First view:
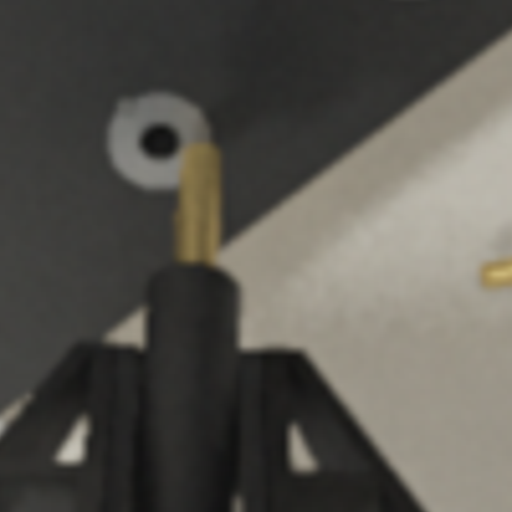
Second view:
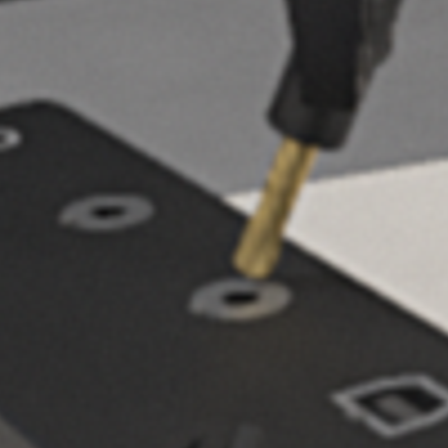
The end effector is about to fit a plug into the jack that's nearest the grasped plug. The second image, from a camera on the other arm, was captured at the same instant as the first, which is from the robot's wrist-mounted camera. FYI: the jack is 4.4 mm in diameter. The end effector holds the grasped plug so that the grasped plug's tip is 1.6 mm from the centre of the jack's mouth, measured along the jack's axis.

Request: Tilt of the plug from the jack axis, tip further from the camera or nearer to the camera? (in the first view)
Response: Nearer
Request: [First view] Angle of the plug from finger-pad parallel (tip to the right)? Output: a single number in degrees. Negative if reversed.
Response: 1.0
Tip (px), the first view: (201, 151)
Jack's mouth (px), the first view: (159, 141)
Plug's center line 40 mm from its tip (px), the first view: (184, 489)
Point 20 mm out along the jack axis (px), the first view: (152, 229)
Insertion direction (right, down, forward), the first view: [0.06, -0.44, 0.90]
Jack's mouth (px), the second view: (240, 298)
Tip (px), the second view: (251, 269)
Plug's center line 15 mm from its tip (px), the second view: (296, 153)
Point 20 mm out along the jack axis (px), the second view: (228, 123)
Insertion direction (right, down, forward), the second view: [0.00, 0.92, 0.39]
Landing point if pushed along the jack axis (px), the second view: (252, 283)
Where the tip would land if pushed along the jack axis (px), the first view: (201, 145)
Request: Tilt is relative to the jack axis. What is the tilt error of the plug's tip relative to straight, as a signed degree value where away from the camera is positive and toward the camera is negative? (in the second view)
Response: +7.0°
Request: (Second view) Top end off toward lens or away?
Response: toward
